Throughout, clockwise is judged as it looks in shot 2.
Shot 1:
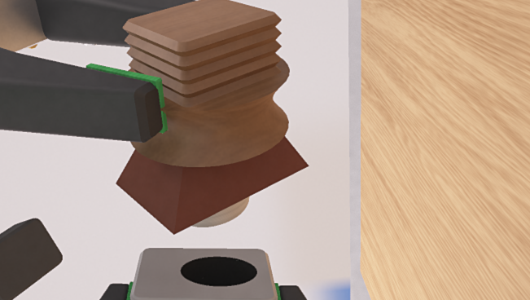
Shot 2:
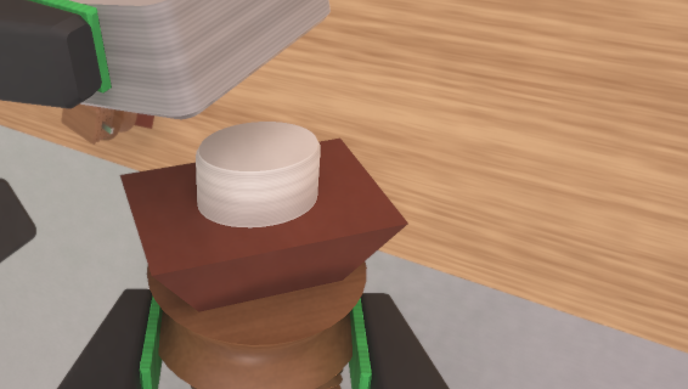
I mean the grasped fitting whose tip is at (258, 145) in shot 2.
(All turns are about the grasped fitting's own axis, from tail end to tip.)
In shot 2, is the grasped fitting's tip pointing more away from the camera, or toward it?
toward
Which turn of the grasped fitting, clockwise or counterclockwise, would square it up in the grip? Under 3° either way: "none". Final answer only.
clockwise
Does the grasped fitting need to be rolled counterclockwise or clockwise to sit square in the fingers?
clockwise
